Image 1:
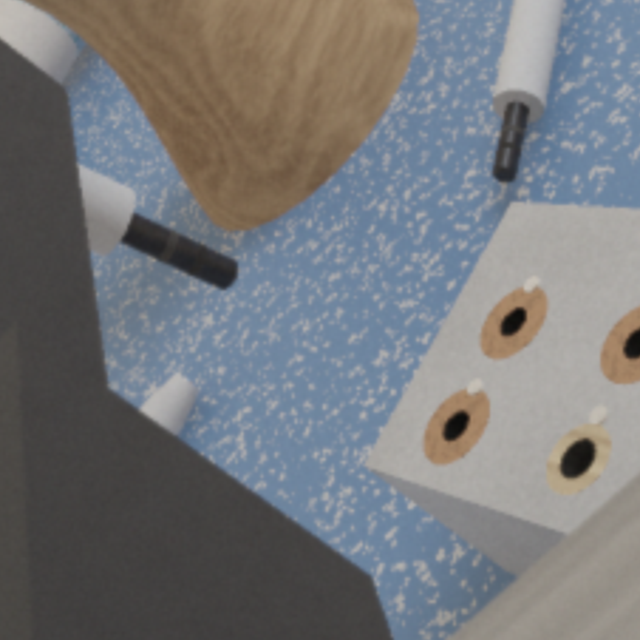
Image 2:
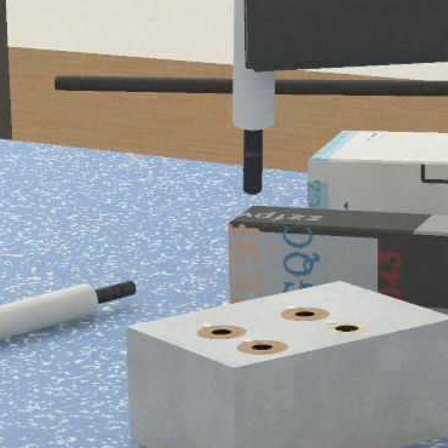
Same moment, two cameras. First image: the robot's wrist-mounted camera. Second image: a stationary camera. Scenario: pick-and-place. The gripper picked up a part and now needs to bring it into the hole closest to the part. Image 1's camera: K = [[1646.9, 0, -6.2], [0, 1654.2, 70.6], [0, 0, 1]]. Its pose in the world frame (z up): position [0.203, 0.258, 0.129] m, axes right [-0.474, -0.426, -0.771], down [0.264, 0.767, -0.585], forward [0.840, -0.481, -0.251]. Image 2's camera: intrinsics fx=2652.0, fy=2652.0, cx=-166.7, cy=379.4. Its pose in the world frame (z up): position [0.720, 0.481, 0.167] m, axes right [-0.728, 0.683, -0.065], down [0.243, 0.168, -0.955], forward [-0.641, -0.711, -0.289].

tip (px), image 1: (232, 277)
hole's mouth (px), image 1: (456, 426)
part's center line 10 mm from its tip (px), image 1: (150, 238)
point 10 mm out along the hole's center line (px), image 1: (390, 376)
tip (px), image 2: (252, 192)
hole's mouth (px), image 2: (262, 347)
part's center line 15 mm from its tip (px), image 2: (253, 116)
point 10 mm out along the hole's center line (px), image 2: (261, 296)
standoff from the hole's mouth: 30.5 mm
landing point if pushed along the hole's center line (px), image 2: (255, 351)
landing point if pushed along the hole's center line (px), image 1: (437, 432)
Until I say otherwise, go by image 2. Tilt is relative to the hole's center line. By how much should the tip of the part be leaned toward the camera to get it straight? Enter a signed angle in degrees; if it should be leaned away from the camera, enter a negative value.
11°
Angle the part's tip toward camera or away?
toward
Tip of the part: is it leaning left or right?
Left.
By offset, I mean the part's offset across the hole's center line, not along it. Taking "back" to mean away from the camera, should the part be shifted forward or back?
back
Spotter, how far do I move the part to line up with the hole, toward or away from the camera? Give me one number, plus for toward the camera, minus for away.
-2.4 mm
